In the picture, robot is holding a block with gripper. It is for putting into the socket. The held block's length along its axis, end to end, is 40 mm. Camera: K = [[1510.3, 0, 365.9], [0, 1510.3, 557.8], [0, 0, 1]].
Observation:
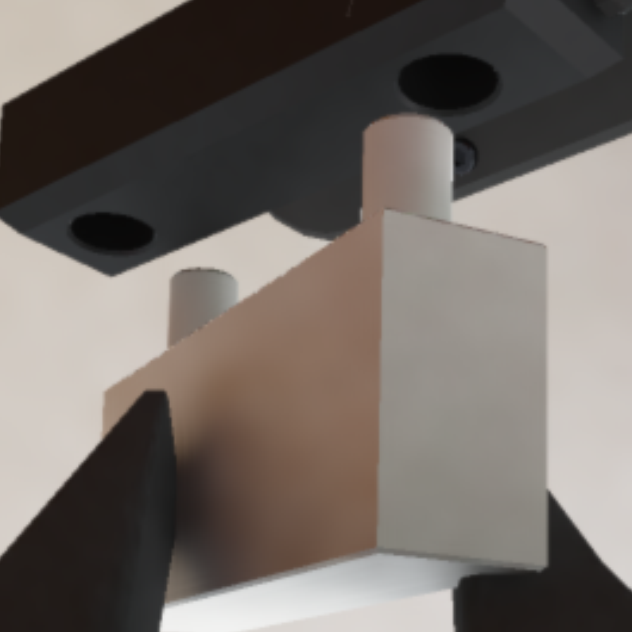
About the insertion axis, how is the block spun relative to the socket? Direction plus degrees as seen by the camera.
CCW 21°

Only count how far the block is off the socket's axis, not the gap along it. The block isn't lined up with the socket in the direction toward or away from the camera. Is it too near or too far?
Too far

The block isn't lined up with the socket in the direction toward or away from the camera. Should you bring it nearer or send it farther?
Nearer

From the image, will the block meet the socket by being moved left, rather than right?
Yes

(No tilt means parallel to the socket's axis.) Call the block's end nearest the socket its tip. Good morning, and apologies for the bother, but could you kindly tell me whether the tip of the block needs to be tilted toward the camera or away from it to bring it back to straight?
Away

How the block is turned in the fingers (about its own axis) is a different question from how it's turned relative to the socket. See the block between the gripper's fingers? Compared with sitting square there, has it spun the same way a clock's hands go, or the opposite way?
It has spun the same way as a clock's hands, by 30°.

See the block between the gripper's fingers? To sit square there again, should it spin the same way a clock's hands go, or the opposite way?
It should spin the opposite way to a clock's hands, by 30°.
